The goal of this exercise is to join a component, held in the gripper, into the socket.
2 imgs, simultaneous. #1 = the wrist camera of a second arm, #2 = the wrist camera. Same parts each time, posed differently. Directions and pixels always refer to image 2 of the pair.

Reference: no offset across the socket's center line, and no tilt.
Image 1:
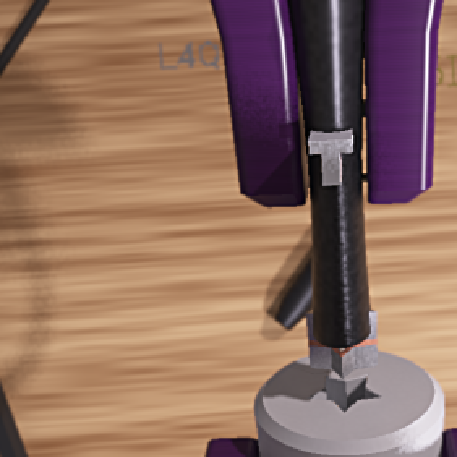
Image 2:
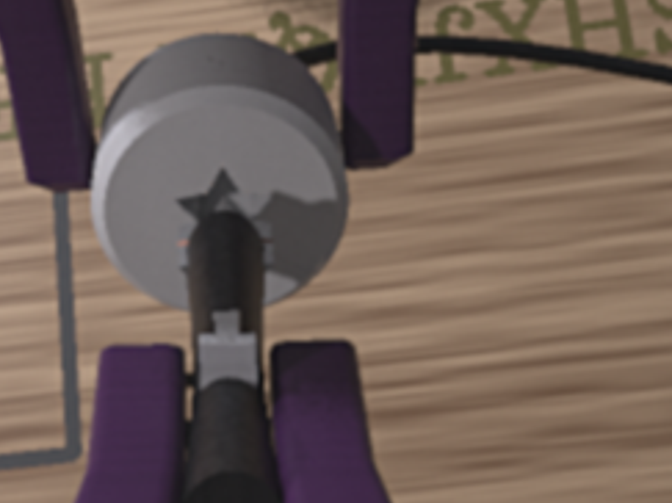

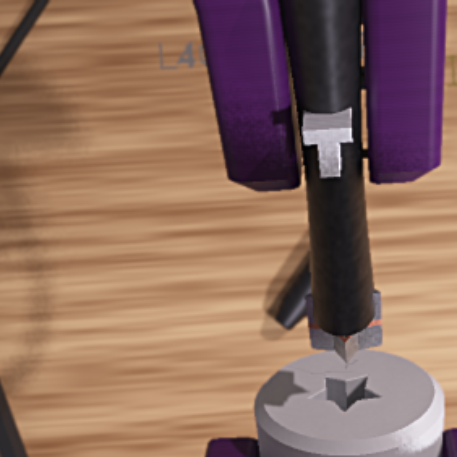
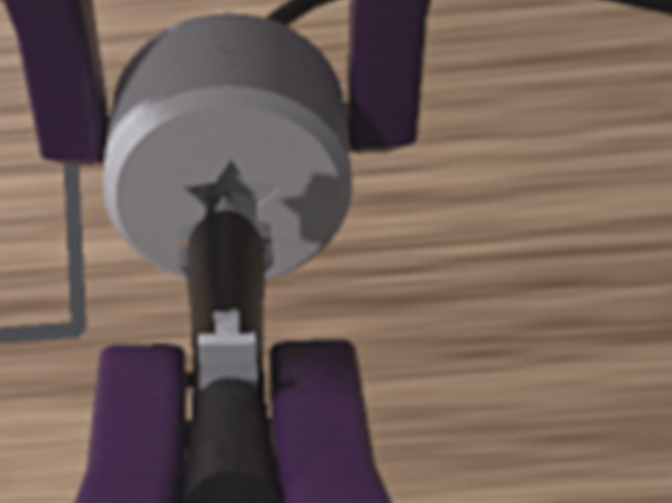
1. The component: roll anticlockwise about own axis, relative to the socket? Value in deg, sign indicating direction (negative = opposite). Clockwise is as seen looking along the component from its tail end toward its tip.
1
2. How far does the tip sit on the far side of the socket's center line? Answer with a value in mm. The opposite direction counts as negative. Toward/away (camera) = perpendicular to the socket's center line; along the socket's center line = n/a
-3.3
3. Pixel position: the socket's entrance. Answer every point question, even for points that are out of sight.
[231, 200]
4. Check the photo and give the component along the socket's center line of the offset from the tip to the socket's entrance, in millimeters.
10.2 mm
